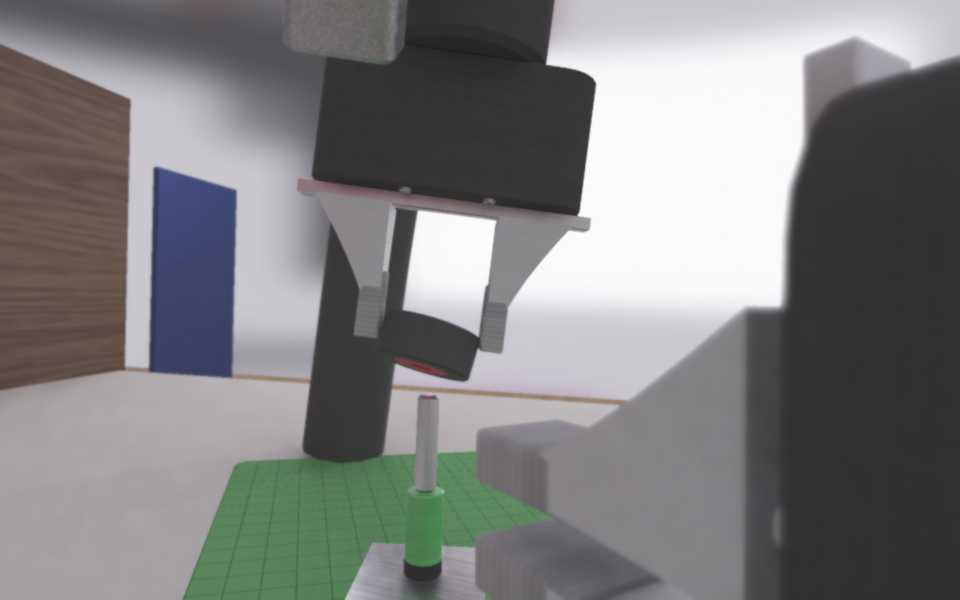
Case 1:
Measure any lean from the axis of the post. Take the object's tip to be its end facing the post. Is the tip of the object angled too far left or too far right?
Too far left

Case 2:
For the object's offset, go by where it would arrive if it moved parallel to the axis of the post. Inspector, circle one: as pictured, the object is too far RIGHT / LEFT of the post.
Left

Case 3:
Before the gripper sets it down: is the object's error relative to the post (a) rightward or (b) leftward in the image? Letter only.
b

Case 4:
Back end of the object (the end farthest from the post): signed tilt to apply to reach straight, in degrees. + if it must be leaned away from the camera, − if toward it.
-15°

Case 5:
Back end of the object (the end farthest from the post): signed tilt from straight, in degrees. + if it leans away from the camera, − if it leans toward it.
15°
